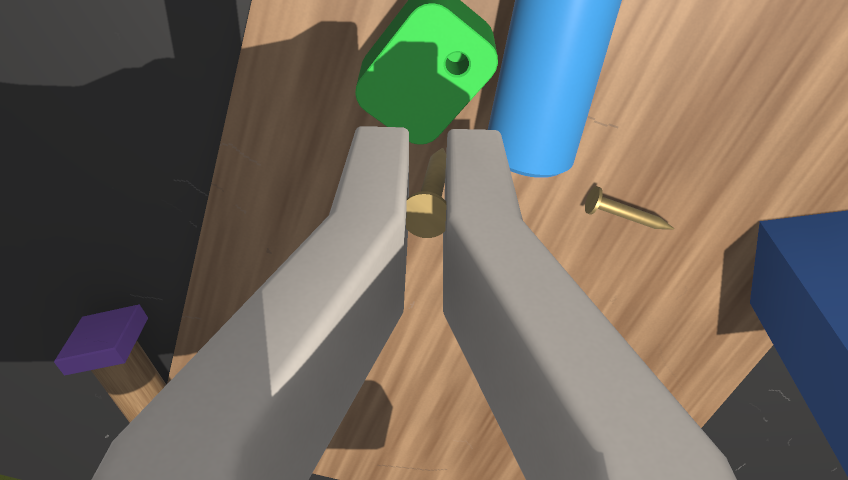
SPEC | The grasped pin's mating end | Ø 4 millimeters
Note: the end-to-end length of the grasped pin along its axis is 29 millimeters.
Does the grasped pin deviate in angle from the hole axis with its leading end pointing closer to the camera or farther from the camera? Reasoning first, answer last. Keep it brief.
Leading end at (442, 149)
20 mm back along its center line: (431, 193)
If it were straight, that would be at (442, 199)
The difference has a component of 5.4 px closer to the camera
At about 4.66 px/mm, that's 5.4 / 4.66 = 1.2 mm
Its tail end leans asin(1.2 / 20) = 3° that way, so its leading end points farther from the camera
Answer: Farther

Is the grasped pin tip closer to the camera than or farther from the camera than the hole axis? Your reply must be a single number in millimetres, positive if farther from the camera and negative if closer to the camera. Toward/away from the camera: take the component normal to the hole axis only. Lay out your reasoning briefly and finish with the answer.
Leading end at (442, 149), hole at (457, 64)
Gap along the axis ≈ 40.3 mm
Pushed straight in, it lands at (441, 76)
Its miss has a component of 11.1 px farther from the camera
Scale that way ≈ 3.79 px/mm
Offset = 11.1 / 3.79 = 2.9 mm
Answer: 2.9

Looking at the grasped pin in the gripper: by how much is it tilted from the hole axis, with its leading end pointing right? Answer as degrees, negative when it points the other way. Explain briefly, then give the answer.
Leading end at (442, 149)
20 mm back along its center line: (431, 193)
If it were straight, that would be at (442, 199)
The difference has a component of 11.3 px left
At about 5.42 px/mm, that's 11.3 / 5.42 = 2.1 mm
Its tail end leans asin(2.1 / 20) = 6° that way, so its leading end points right
Answer: 6
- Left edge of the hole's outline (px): (445, 65)
